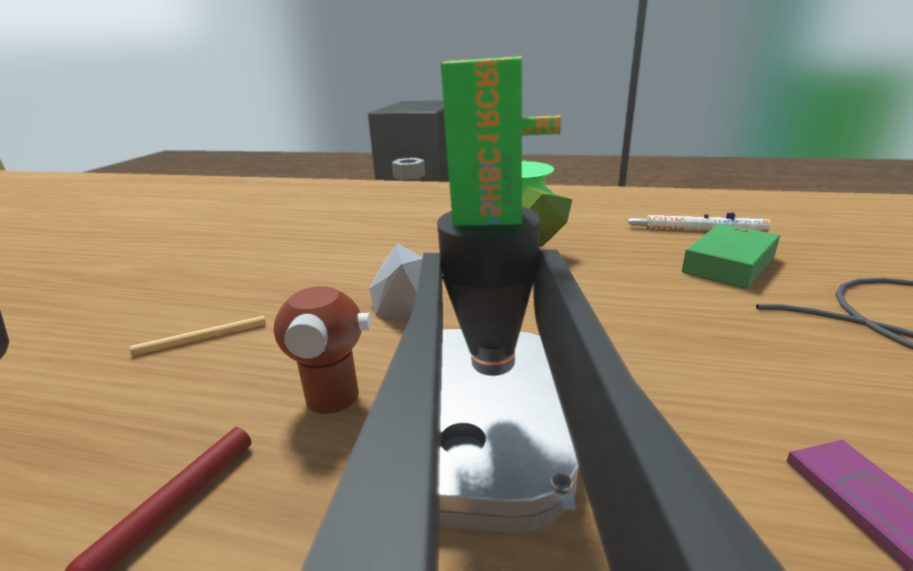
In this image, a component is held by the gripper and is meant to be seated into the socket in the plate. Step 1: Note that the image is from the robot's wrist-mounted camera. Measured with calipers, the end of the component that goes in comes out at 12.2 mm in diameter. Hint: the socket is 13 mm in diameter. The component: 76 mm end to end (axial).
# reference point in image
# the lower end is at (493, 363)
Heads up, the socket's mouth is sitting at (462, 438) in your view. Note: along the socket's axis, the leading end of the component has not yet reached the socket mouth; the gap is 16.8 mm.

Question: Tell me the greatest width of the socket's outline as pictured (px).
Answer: 47 px
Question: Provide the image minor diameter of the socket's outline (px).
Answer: 34 px
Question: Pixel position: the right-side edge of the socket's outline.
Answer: (486, 438)
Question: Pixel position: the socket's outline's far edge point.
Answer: (462, 422)
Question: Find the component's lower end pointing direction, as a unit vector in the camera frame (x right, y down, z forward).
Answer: [0.06, 0.89, 0.45]
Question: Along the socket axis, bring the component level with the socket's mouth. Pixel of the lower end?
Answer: (493, 410)
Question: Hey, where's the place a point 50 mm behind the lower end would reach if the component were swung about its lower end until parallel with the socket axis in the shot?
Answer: (492, 185)
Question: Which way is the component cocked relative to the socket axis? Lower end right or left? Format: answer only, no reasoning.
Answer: right
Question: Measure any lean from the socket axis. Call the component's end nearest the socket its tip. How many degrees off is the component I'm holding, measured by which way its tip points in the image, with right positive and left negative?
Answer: 2°
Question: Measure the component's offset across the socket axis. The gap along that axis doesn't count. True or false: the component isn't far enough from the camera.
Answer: False
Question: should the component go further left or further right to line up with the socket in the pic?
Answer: further left
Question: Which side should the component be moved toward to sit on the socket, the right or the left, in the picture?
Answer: left
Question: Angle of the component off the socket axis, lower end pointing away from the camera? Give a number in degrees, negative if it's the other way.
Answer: 0
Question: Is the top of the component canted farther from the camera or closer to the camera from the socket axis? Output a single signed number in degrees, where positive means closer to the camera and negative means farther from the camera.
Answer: 0
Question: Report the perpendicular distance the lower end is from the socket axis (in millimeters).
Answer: 14 mm
